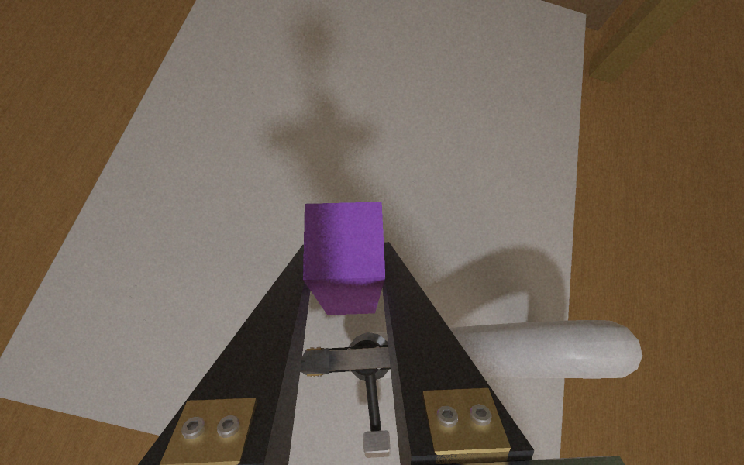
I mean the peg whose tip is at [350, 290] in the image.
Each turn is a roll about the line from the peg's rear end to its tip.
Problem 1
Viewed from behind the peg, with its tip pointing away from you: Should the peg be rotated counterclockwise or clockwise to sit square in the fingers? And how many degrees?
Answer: 0°
